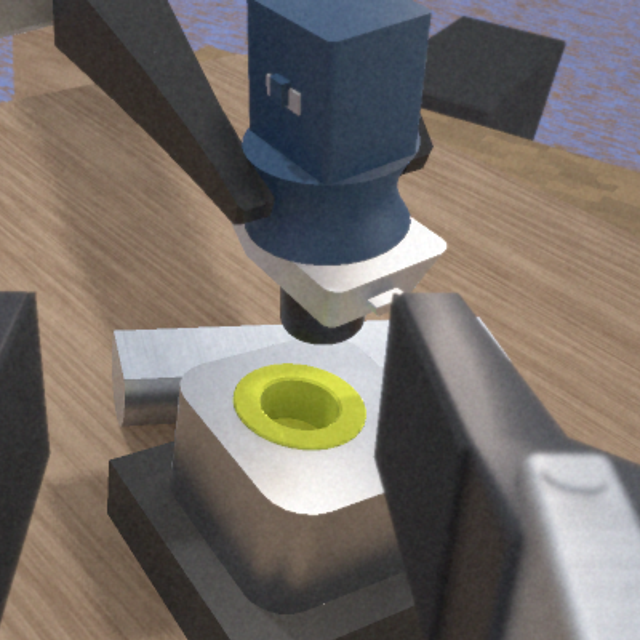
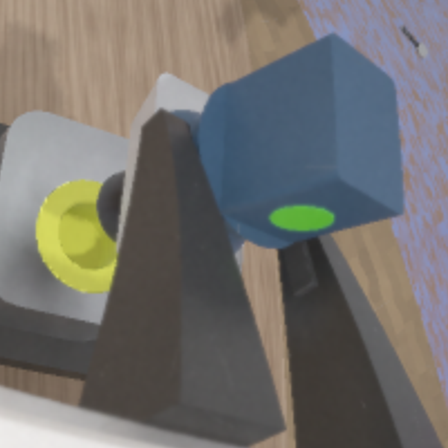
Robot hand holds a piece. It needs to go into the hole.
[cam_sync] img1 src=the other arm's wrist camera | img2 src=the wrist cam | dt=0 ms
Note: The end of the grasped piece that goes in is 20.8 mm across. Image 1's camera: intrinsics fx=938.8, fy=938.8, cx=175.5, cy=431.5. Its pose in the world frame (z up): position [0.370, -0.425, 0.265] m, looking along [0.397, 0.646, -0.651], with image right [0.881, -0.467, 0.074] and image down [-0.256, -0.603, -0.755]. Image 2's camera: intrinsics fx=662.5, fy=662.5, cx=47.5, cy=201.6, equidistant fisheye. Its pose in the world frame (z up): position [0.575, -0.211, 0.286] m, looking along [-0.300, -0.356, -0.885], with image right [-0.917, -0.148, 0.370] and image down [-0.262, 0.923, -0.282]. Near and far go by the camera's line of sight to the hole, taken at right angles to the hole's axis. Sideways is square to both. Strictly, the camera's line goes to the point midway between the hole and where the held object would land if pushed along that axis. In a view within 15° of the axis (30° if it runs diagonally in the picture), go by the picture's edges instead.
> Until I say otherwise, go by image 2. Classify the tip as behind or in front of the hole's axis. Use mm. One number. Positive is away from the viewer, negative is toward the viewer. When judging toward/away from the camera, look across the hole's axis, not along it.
-2
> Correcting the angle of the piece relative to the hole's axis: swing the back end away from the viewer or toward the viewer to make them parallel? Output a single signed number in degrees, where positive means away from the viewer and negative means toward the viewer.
-7
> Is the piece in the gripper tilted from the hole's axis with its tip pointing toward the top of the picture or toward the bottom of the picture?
Up
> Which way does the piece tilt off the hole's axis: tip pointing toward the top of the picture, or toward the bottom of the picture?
Up
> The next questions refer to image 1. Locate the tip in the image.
(322, 319)
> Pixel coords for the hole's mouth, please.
(299, 402)
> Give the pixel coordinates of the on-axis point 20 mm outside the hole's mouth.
(312, 340)
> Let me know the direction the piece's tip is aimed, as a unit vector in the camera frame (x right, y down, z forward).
[0.07, 0.71, 0.70]
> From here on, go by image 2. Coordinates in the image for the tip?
(126, 211)
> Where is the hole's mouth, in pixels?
(92, 234)
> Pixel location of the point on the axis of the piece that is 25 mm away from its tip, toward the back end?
(189, 188)
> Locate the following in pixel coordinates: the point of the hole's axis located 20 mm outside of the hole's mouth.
(123, 217)
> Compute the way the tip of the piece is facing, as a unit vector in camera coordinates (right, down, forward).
[-0.51, 0.22, 0.83]
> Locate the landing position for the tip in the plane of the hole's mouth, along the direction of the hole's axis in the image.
(86, 234)
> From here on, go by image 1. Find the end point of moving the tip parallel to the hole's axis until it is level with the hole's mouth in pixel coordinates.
(305, 400)
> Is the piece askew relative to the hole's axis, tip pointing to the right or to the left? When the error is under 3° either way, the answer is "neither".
Right
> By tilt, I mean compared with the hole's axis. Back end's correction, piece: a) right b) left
a
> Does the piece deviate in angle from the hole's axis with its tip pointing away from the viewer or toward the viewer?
Away
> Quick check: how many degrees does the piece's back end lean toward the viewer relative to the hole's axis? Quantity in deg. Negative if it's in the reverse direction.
6
